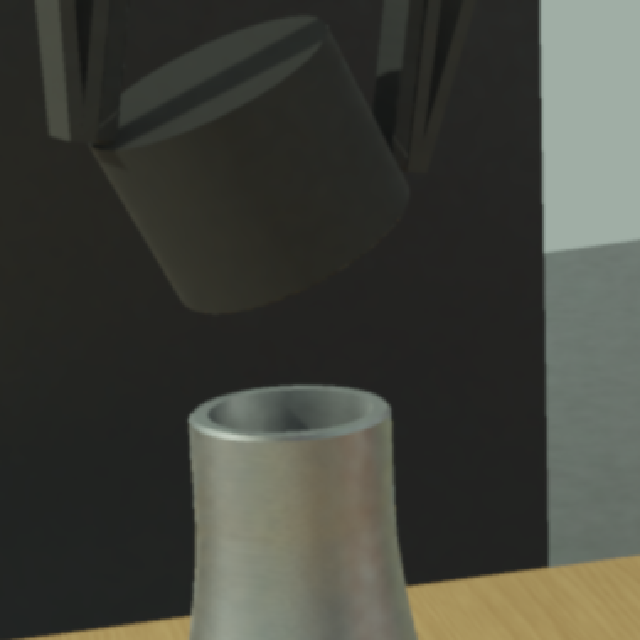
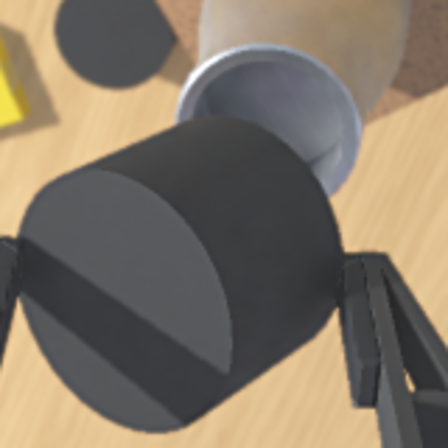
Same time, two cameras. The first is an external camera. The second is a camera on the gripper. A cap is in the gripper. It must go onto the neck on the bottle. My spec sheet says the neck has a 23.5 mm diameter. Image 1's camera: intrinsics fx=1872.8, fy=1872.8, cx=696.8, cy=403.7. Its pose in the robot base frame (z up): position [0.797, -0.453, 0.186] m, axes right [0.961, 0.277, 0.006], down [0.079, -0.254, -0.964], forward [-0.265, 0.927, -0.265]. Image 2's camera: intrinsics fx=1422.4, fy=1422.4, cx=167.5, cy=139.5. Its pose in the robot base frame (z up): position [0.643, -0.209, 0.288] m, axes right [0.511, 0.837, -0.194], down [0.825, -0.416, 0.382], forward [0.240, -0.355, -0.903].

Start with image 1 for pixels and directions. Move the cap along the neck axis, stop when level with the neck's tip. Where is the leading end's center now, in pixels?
(304,417)
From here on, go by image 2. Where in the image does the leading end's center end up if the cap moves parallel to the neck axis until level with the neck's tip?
(261,163)
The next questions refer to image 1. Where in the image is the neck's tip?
(290,410)
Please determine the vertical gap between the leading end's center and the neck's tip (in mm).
20.7
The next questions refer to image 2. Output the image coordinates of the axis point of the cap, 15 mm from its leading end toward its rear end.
(153,283)
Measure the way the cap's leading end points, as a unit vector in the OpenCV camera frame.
[0.61, -0.27, 0.74]
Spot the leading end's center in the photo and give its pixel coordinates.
(236,236)
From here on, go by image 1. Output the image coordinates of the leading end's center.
(295,242)
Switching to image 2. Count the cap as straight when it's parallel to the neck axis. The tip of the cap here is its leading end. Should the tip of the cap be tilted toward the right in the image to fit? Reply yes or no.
no
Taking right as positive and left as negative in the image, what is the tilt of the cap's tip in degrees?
26.1°
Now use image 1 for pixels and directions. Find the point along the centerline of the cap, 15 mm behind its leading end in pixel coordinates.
(233,128)
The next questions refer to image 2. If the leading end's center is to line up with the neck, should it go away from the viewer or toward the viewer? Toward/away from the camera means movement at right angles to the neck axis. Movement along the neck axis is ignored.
Toward
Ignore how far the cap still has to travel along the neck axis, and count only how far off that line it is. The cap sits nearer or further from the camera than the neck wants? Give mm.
Further, 4.0 mm.
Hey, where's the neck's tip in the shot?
(266,134)
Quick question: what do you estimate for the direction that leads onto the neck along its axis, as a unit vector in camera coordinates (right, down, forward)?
[0.19, -0.38, 0.90]
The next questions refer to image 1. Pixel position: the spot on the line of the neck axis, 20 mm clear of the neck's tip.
(281,243)
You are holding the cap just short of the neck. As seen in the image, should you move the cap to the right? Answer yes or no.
No
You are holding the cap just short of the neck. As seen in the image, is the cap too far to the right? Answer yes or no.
Yes
